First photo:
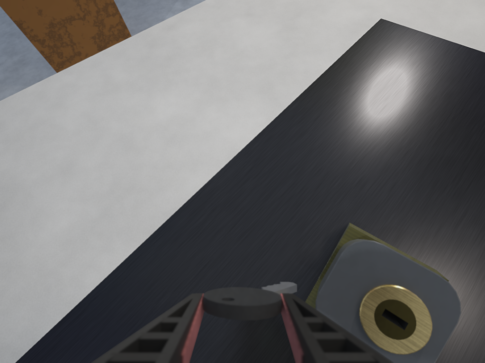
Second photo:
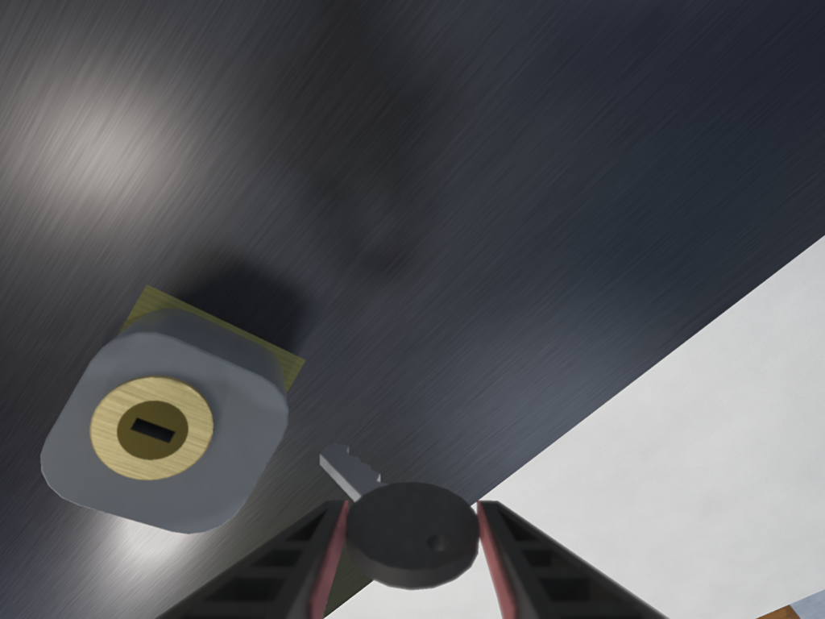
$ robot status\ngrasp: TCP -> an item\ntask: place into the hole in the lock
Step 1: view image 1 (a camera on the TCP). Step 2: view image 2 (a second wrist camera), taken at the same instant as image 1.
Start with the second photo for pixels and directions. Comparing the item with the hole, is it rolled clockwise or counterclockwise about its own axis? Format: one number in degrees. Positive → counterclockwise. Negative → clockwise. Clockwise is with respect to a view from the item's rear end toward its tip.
30

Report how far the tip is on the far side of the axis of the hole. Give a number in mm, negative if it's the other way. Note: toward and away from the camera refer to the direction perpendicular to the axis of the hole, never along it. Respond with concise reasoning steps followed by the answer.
The second photo: tip at (330, 449), hole at (153, 430)
The first photo: tip at (290, 285), hole at (394, 319)
Let g be the gap along the axis, d the offset away from the second photo's camera, and s the offset to the right in the second photo
s ≈ 40.5 mm
In the second photo it looks -8.4 mm out along the axis: 0.45 g + 0.83 d - 0.33 s = -8.4
In the first photo it looks -28.8 mm out along the axis: 0.3 g - 0.71 d - 0.63 s = -28.8
Solving: g = 1.4 mm, d = 5.2 mm
Final answer: 5.2

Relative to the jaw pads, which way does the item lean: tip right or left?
Left
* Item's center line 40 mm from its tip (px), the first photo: (235, 303)
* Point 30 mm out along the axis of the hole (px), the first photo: (418, 350)
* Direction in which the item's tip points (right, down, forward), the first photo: [0.58, 0.17, 0.80]
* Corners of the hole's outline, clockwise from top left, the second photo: (136, 417), (176, 431), (169, 443), (130, 429)
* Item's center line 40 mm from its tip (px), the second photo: (424, 540)
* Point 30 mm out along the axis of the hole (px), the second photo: (112, 509)
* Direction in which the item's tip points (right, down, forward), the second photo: [-0.58, -0.17, 0.80]
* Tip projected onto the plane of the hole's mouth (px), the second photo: (329, 446)
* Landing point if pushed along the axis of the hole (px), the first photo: (291, 284)

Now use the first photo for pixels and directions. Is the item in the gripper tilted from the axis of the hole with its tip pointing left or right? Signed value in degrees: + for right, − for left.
17

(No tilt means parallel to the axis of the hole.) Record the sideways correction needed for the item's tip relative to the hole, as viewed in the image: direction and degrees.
Left, 17°
